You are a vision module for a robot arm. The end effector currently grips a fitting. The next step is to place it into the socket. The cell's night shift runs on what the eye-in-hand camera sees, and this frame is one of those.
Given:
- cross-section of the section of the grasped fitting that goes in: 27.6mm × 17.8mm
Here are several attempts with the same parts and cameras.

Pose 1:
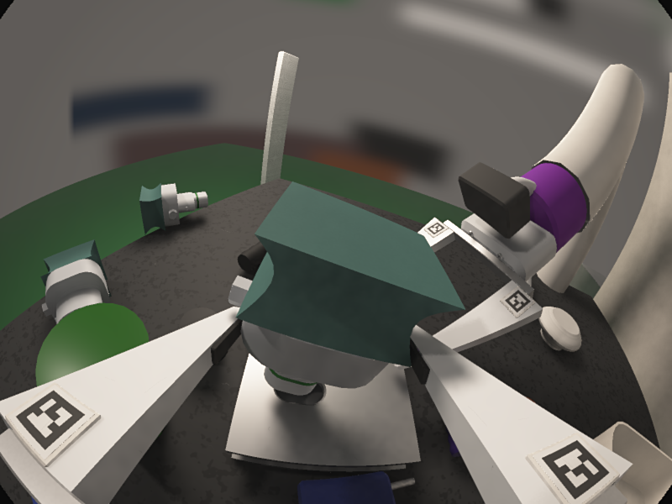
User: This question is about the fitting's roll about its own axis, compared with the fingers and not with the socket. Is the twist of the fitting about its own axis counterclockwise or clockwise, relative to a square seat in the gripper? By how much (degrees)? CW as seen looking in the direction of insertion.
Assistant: 0 deg

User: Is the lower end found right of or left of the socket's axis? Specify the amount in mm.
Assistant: Left, 7 mm

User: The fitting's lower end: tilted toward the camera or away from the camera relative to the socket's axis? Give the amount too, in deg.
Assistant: Toward, 1 deg

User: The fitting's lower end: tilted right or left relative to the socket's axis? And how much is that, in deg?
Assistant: Left, 12 deg
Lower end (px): (288, 378)
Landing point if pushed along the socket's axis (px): (288, 387)

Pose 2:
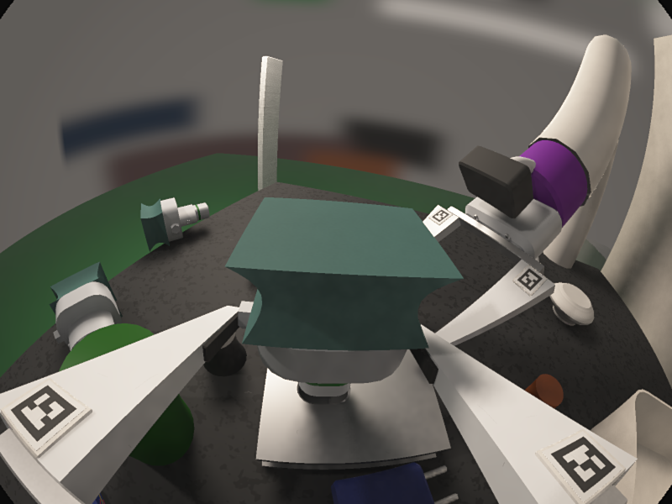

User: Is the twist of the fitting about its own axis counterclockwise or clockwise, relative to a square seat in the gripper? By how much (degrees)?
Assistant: Counterclockwise, 4 deg

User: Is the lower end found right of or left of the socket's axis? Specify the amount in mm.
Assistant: 0 mm

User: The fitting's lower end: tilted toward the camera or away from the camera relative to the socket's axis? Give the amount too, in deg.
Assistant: 0 deg

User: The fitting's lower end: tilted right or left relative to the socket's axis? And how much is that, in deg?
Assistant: 0 deg
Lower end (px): (324, 382)
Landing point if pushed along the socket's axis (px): (323, 388)

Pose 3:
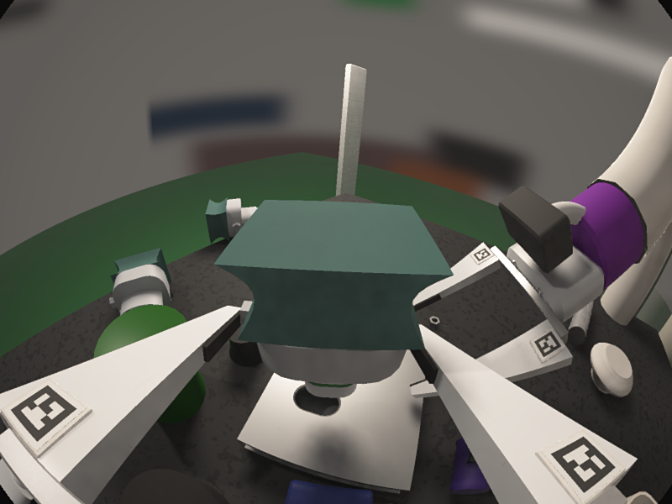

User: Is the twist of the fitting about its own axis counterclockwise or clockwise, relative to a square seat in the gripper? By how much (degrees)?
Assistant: 0 deg

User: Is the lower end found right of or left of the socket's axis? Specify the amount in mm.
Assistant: Right, 7 mm

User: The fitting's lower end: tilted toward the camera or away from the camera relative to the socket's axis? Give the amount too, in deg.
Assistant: Toward, 1 deg

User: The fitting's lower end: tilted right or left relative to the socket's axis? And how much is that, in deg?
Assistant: Right, 2 deg
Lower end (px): (330, 383)
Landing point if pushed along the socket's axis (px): (328, 402)

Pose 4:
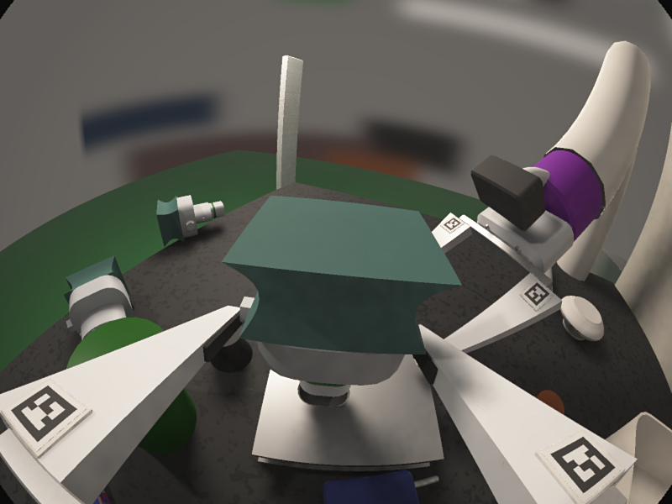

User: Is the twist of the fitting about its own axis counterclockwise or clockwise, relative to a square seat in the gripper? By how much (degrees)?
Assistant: 0 deg

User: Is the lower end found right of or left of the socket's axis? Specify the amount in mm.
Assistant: 0 mm

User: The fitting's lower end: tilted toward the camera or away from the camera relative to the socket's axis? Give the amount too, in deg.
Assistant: 0 deg

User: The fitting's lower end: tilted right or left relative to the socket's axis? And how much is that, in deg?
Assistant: 0 deg
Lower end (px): (325, 382)
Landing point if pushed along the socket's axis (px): (323, 391)

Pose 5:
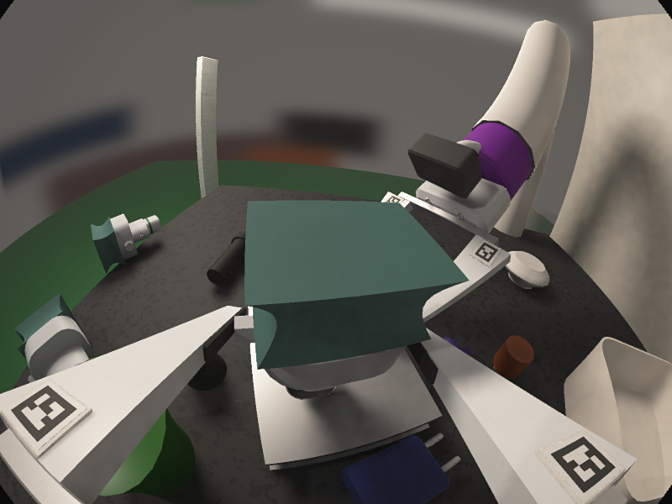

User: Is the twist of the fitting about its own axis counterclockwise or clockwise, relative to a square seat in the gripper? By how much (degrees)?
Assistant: Counterclockwise, 18 deg

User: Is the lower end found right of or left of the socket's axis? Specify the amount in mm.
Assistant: Right, 4 mm

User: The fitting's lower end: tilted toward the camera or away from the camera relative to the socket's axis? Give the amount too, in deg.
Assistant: Away, 4 deg

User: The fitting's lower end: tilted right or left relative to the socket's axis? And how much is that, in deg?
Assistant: Left, 3 deg
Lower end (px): (318, 376)
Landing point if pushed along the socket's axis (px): (317, 383)

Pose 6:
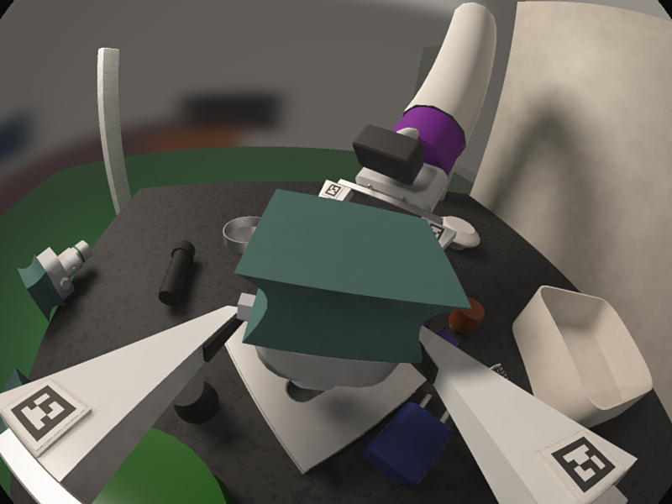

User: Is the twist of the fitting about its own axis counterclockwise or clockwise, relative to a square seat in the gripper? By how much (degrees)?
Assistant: Counterclockwise, 2 deg

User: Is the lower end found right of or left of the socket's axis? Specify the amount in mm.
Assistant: Right, 2 mm

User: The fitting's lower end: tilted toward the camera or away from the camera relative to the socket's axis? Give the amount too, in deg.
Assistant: Away, 1 deg

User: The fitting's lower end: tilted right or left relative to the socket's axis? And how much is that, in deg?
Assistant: Left, 4 deg
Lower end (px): (314, 375)
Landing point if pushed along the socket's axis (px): (311, 388)

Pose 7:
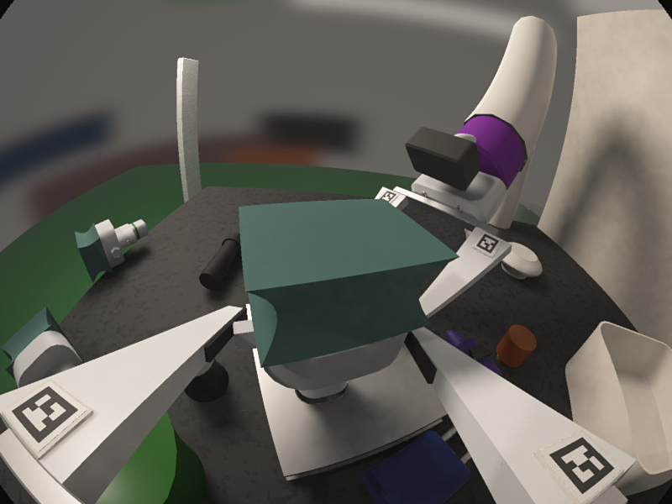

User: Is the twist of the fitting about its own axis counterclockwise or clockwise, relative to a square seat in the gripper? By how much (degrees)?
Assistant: Counterclockwise, 23 deg

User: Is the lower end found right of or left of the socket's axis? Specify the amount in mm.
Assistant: 0 mm

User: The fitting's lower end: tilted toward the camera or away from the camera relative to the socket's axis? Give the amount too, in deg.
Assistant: 0 deg

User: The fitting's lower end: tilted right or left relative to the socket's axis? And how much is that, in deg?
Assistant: 0 deg
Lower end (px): (322, 382)
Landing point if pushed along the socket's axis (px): (321, 386)

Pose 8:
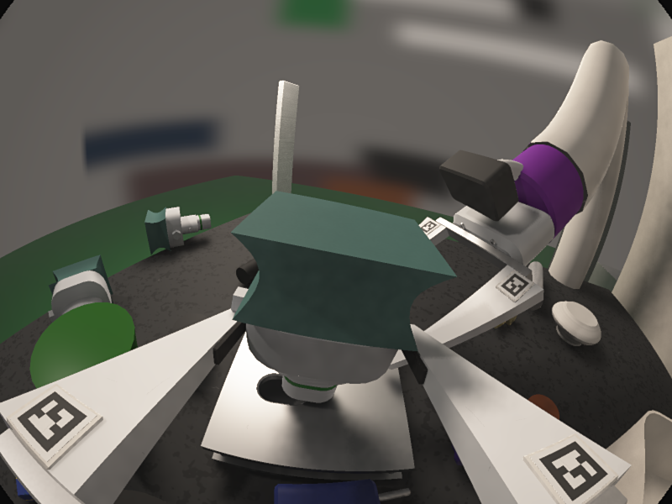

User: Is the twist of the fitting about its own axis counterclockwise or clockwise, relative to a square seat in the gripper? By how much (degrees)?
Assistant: 0 deg

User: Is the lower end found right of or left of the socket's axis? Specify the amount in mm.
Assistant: Right, 13 mm

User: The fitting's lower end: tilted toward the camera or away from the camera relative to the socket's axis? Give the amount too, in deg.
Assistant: Away, 1 deg

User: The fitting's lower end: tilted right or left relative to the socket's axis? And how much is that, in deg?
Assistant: Left, 6 deg
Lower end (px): (308, 387)
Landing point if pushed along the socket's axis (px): (307, 392)
